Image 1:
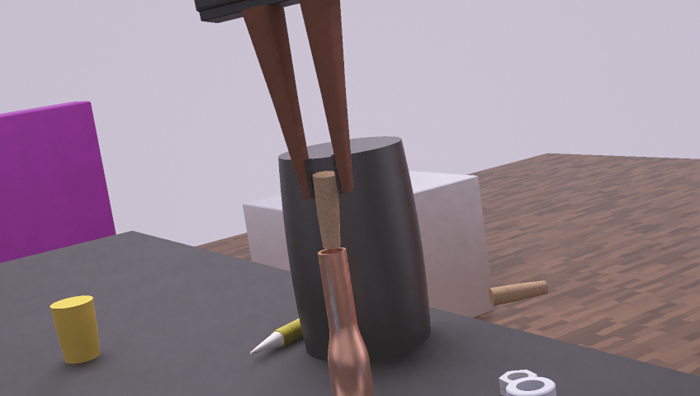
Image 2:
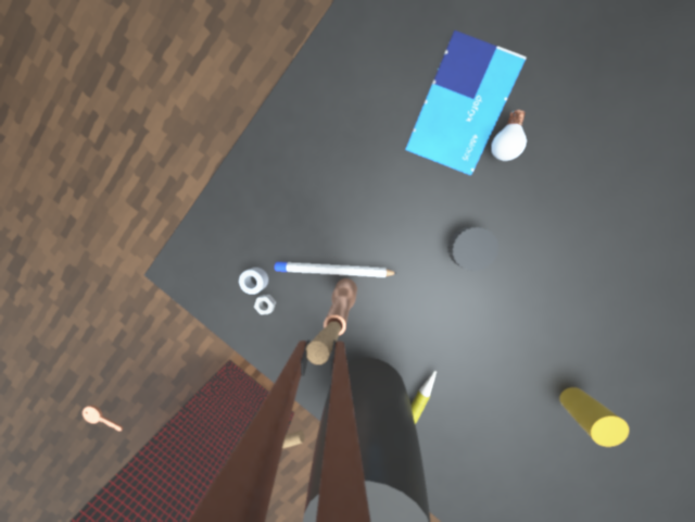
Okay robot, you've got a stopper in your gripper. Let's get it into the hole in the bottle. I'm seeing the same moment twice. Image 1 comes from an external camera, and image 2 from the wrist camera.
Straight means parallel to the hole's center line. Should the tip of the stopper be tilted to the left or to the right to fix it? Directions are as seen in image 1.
The tip should be tilted to the right.

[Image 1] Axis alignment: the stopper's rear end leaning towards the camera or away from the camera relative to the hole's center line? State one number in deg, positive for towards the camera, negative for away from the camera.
7.1
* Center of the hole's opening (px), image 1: (331, 251)
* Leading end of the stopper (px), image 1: (331, 246)
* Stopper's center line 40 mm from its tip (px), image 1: (325, 179)
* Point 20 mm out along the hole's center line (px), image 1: (326, 217)
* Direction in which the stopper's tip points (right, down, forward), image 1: [0.09, 0.95, 0.29]
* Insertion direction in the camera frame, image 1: [0.14, 0.97, 0.17]
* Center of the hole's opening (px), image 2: (334, 325)
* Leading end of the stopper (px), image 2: (334, 328)
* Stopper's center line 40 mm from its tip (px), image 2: (318, 350)
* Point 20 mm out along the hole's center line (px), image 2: (330, 337)
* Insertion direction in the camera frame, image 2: [0.09, -0.17, 0.98]
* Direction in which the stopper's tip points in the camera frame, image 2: [0.17, -0.07, 0.98]
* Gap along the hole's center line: 2.6 mm
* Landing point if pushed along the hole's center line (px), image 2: (334, 326)
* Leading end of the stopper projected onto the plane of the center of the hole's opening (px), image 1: (332, 250)
